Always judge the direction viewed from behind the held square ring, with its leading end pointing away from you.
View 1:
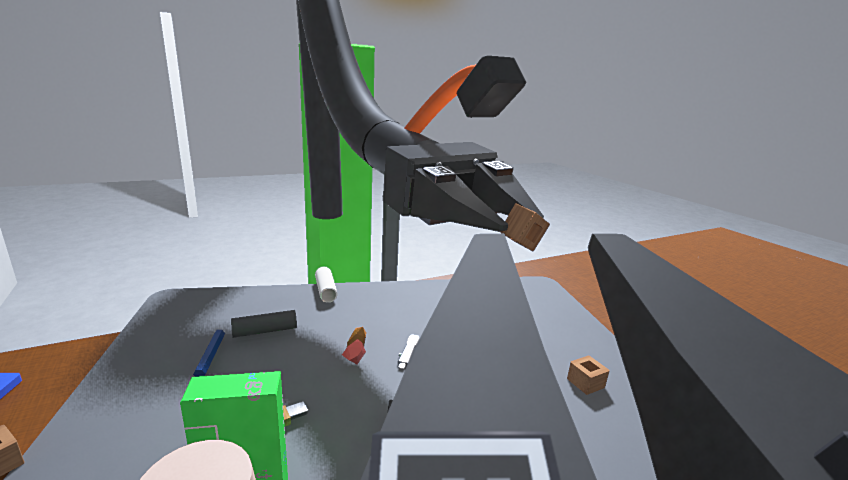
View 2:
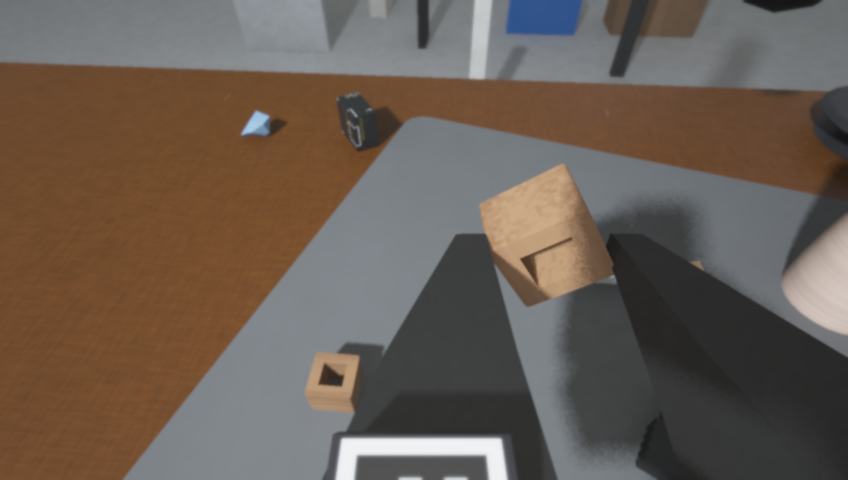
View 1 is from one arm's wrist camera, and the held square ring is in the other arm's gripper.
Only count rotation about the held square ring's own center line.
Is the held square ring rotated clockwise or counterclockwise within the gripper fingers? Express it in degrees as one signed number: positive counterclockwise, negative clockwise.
32
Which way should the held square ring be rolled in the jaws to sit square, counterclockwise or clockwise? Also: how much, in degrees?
32° clockwise
